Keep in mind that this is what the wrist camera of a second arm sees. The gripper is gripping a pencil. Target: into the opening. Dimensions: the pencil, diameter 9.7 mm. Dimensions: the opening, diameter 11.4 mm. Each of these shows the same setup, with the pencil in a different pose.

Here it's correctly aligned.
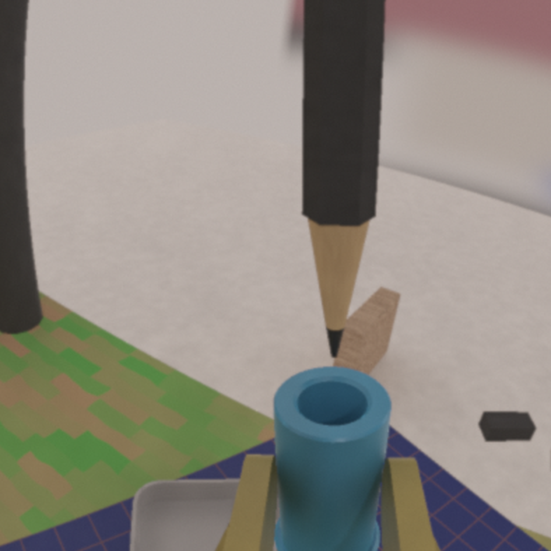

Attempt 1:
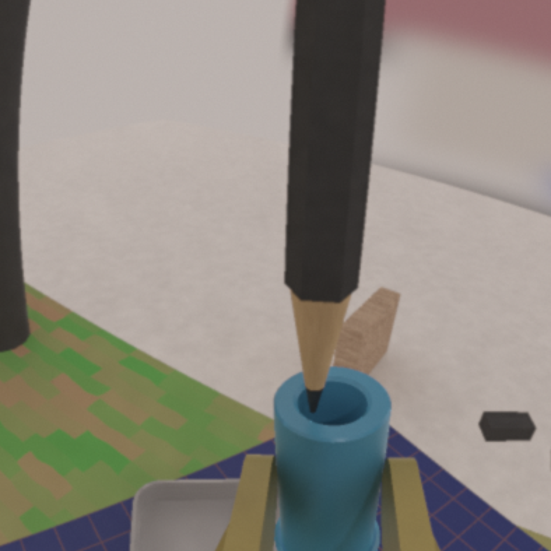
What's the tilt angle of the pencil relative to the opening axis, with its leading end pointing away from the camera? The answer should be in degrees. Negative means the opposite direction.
+2
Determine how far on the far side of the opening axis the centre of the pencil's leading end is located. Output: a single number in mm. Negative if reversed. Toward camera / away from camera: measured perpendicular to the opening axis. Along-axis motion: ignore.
-3.3
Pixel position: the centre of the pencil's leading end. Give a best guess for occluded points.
(312, 411)
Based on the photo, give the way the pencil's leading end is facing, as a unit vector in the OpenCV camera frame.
[-0.06, 0.86, 0.51]

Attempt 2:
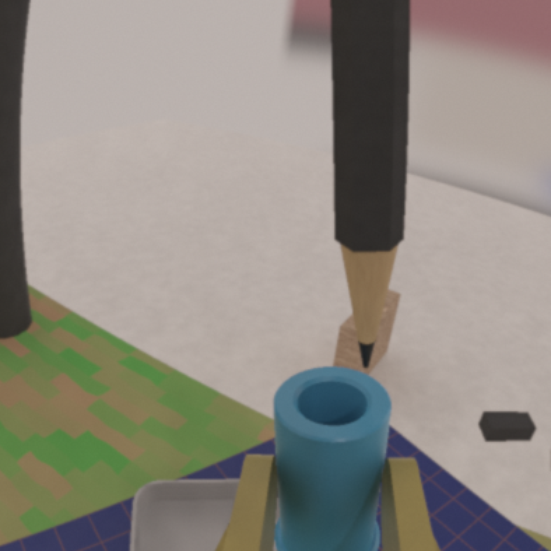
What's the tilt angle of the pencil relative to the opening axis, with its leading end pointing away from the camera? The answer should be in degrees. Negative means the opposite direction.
+2
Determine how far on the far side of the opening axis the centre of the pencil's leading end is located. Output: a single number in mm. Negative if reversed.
+3.6
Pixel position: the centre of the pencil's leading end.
(365, 366)
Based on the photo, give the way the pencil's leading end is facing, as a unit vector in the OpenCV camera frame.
[0.02, 0.86, 0.50]

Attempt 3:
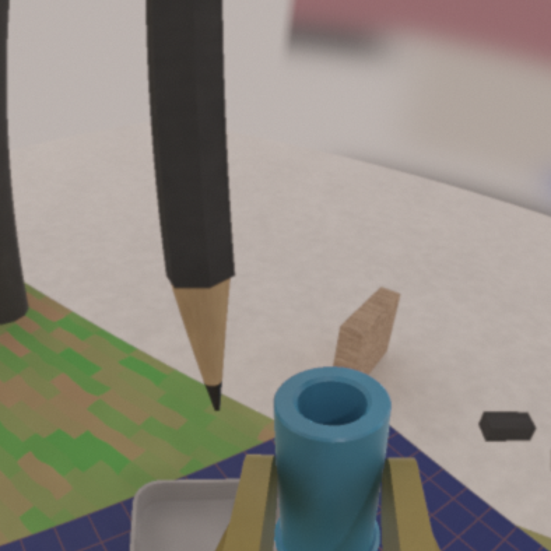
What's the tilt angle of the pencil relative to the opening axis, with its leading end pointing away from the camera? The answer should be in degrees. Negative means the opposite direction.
-3
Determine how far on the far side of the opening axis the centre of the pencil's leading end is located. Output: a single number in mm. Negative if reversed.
-2.5
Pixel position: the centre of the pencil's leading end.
(217, 409)
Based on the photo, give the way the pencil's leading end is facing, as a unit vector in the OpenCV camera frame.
[0.00, 0.91, 0.42]

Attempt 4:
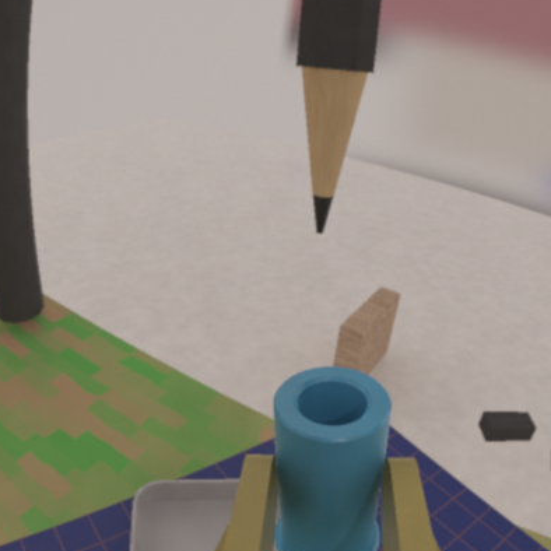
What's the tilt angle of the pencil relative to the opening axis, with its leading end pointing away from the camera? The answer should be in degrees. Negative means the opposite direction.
0
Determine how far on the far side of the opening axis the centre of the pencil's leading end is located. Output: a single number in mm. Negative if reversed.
+1.8
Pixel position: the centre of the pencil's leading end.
(319, 232)
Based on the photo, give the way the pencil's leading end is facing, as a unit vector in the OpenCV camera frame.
[-0.09, 0.88, 0.47]

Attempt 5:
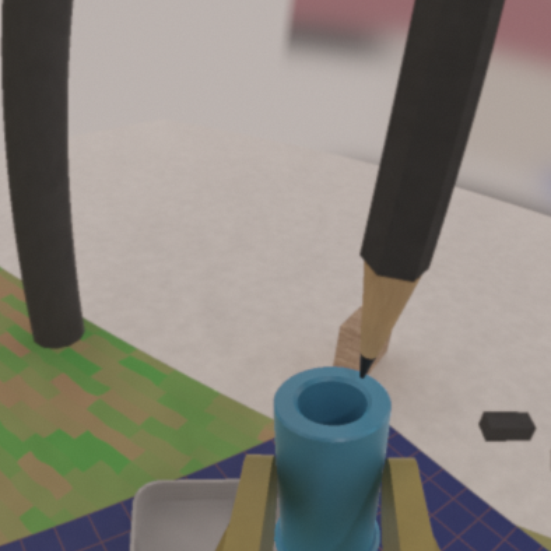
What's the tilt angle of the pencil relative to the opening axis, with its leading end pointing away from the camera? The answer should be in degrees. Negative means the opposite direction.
+9
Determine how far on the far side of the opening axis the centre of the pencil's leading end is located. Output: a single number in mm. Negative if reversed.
+2.4
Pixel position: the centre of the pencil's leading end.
(362, 376)
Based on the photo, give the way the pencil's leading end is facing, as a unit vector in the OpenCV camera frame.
[-0.15, 0.79, 0.60]
